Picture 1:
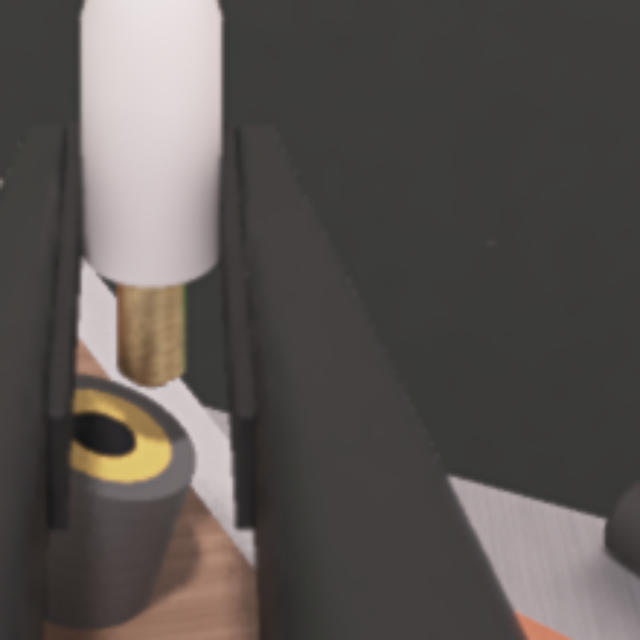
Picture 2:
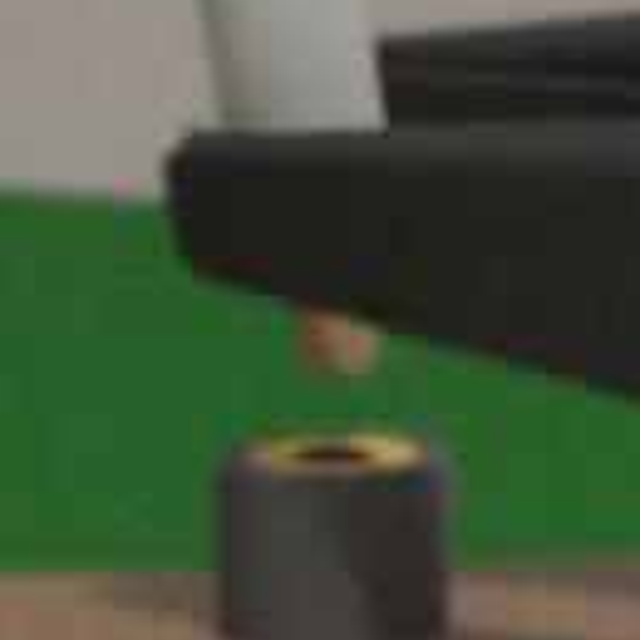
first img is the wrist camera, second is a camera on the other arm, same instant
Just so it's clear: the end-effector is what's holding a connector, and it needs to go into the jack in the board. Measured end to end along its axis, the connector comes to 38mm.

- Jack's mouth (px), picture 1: (101, 434)
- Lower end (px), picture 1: (151, 374)
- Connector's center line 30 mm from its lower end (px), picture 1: (151, 25)
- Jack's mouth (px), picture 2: (331, 455)
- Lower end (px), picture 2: (341, 363)
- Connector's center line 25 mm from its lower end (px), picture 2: (284, 22)
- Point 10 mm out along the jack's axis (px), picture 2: (330, 310)
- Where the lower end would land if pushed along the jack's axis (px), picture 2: (342, 448)
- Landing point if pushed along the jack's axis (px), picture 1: (130, 437)
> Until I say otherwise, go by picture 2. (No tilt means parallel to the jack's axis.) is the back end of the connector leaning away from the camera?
no
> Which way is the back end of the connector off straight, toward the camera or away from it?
Toward the camera, by 15°.
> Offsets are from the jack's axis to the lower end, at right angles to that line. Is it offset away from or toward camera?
Away
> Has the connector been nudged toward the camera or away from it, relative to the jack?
Away from it
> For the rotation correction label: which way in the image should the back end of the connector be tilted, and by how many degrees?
Right, 8°
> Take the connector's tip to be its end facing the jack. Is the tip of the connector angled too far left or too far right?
Too far right
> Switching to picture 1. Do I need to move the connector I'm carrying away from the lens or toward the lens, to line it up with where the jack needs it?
I need to move it toward the lens.
